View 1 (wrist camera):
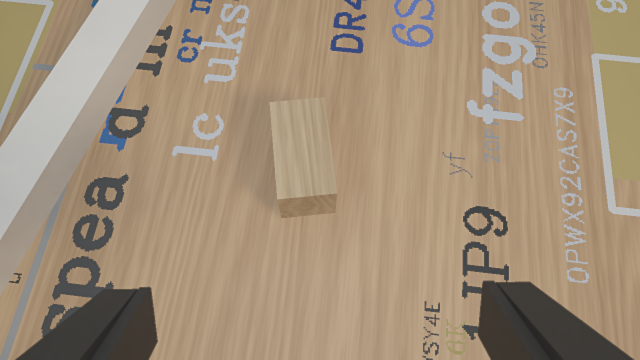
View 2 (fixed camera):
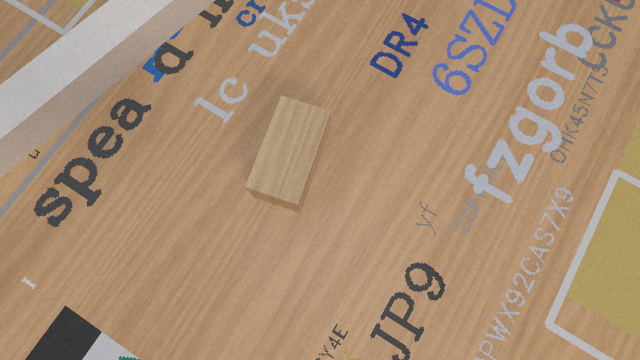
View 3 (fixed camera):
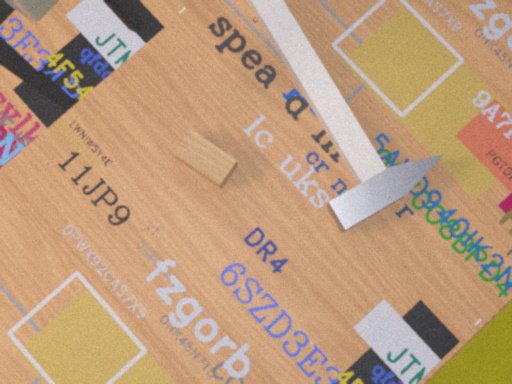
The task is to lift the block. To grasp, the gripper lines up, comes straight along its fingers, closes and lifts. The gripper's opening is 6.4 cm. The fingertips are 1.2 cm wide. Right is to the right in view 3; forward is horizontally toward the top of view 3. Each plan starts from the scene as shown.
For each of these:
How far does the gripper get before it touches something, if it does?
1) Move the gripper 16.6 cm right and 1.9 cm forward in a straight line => All the way
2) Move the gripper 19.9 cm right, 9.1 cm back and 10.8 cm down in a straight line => About 20.2 cm
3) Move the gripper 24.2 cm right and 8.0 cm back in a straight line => All the way
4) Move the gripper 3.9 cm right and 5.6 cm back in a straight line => All the way
